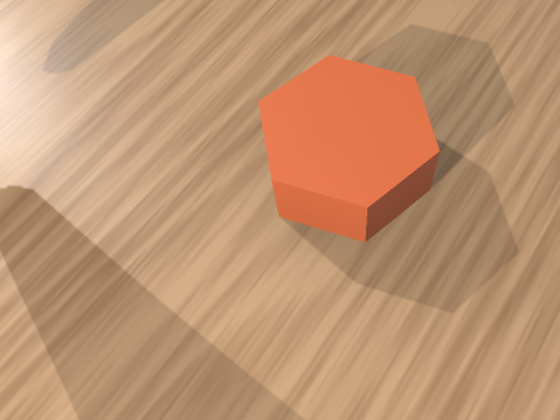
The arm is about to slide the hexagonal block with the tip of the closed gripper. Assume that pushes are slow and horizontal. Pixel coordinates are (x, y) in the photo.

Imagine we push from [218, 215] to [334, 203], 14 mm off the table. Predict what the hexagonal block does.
It slides, and turns counterclockwise by about 30° (seen from above).
